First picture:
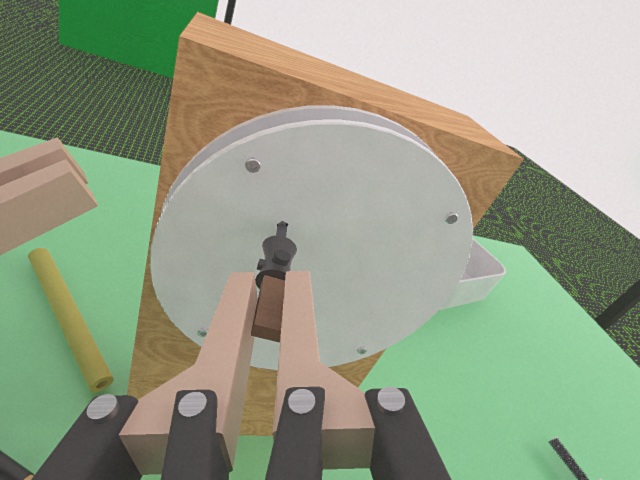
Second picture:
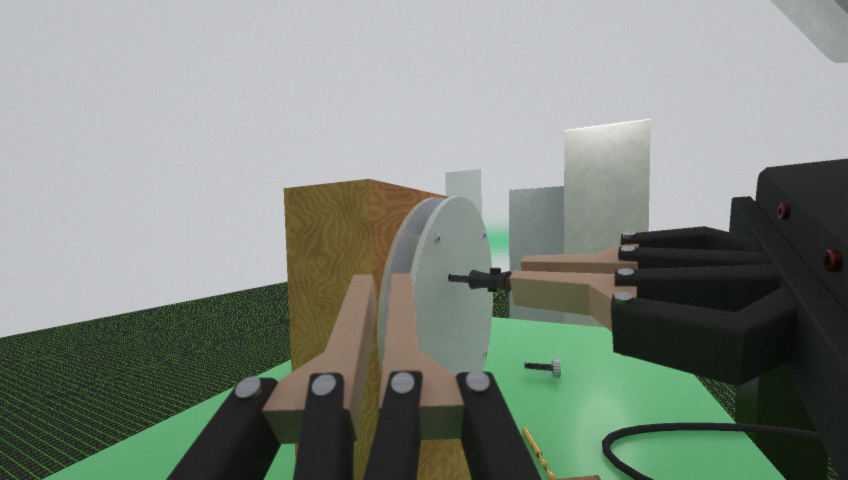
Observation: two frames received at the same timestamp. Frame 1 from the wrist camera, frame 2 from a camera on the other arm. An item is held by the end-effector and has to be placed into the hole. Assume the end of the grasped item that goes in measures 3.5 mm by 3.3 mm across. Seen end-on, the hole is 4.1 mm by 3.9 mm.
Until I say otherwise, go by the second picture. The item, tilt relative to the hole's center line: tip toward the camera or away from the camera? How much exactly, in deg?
away, 8.9°
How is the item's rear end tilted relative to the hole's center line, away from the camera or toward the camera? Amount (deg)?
toward, 8.9°
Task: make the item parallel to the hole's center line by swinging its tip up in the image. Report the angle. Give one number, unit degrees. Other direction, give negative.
-0.3
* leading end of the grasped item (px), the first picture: (282, 226)
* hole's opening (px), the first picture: (282, 225)
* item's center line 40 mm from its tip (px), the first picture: (271, 307)
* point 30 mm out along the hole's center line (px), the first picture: (290, 286)
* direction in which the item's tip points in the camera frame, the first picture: [-0.01, -0.56, 0.83]
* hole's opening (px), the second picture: (449, 277)
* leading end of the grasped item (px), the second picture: (450, 278)
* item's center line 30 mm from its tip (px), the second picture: (508, 281)
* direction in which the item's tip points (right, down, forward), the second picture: [-0.81, 0.00, 0.58]
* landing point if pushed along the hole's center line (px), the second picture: (449, 278)
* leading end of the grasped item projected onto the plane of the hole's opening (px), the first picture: (282, 226)
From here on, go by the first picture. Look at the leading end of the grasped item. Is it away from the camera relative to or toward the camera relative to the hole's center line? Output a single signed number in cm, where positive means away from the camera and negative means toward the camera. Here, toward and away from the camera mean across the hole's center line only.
0.0
